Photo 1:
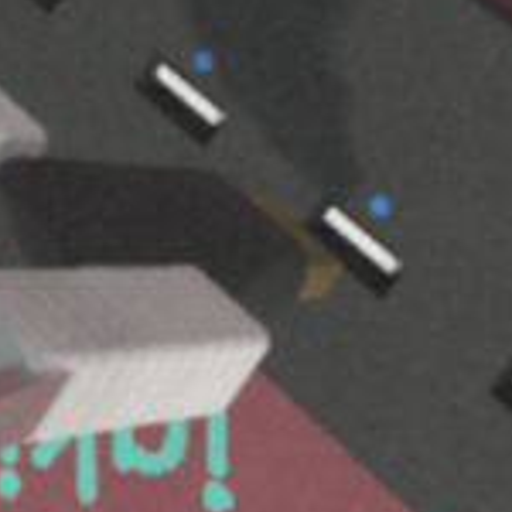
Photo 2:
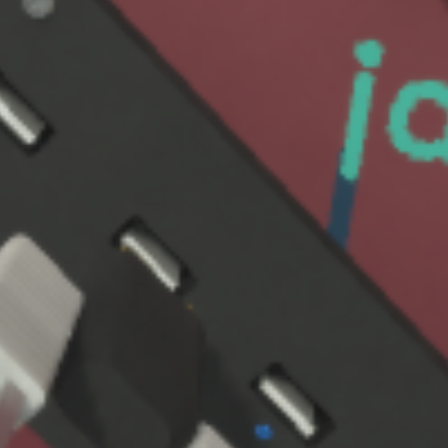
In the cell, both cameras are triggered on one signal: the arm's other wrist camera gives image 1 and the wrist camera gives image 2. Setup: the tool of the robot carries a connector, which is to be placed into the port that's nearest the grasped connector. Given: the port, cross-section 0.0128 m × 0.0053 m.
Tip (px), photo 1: [291, 245]
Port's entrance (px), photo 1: [352, 245]
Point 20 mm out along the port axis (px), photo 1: [264, 245]
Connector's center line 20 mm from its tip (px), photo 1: [192, 245]
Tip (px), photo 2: [147, 287]
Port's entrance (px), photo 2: [154, 260]
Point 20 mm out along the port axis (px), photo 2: [144, 300]
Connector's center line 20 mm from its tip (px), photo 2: [135, 332]
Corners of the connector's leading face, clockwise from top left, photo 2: [101, 265], [127, 242], [192, 310], [166, 333]
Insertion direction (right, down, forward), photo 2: [0.00, -0.17, 0.99]
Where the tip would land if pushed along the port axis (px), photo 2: [154, 260]
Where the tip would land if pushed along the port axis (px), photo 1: [352, 245]
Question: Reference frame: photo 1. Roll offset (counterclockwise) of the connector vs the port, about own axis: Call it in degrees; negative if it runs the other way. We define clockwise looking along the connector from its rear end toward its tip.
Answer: 0
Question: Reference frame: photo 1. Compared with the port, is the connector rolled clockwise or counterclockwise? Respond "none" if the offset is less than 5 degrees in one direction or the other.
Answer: none
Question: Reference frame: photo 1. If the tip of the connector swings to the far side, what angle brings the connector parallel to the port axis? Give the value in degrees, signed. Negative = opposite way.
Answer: 0
